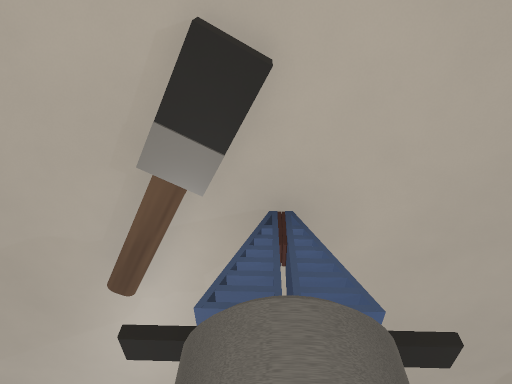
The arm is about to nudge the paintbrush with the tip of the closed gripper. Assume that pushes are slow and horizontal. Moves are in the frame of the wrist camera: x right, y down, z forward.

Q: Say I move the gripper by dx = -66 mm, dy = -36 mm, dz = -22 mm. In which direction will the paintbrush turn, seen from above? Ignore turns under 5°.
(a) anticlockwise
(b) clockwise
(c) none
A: a

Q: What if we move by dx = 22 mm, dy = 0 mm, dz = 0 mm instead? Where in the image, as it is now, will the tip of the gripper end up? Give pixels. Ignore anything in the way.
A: (320, 222)

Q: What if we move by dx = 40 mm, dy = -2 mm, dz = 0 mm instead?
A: (352, 217)
